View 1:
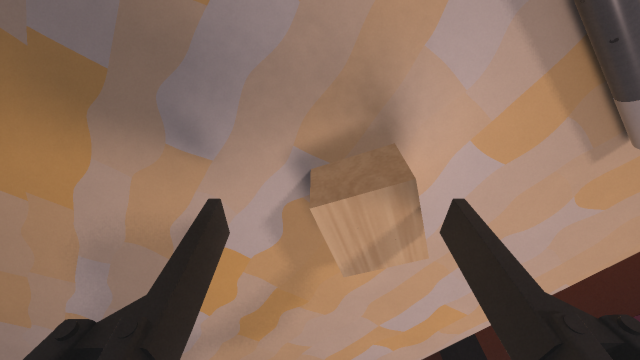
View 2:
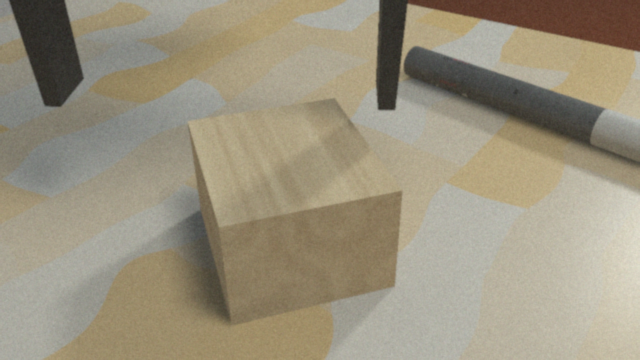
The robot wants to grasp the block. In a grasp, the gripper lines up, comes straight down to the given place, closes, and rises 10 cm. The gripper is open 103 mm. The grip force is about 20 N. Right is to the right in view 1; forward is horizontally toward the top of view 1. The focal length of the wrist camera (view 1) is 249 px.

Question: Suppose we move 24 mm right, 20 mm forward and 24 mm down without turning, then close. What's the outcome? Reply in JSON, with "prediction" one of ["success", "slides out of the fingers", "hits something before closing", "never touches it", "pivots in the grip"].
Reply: {"prediction": "slides out of the fingers"}

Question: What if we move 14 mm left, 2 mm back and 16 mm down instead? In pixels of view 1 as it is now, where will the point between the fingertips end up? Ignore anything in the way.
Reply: (307, 199)

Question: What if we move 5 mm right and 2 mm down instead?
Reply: (347, 213)

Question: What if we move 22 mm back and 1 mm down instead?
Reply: (334, 246)

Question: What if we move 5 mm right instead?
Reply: (346, 216)
